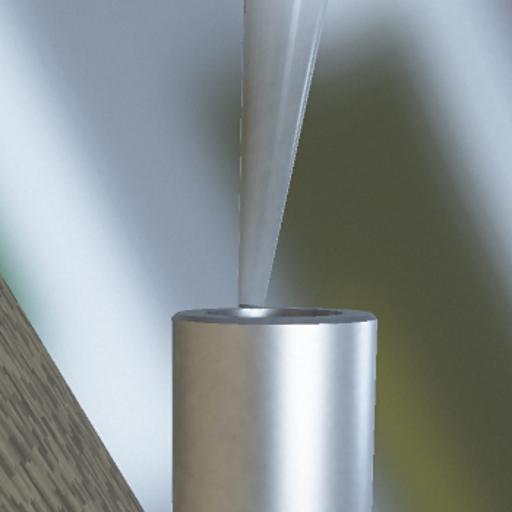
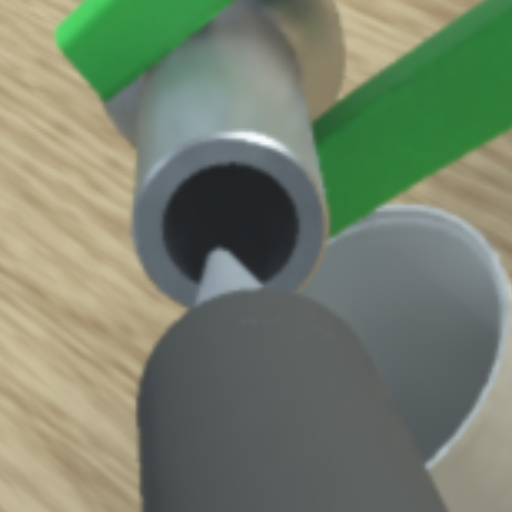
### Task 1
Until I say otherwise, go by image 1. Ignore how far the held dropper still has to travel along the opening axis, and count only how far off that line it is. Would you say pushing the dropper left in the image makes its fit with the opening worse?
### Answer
Yes
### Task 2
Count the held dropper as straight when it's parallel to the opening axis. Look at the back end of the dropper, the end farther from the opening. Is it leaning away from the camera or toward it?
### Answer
Toward it
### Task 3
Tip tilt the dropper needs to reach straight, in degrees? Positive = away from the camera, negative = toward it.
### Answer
-7°
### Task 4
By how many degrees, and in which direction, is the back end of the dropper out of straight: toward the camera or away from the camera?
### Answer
7°, toward the camera
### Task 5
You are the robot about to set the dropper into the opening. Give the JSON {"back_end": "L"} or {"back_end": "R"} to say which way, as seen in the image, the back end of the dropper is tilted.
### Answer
{"back_end": "R"}
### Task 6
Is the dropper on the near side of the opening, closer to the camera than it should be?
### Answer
No
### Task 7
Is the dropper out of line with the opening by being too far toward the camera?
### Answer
No
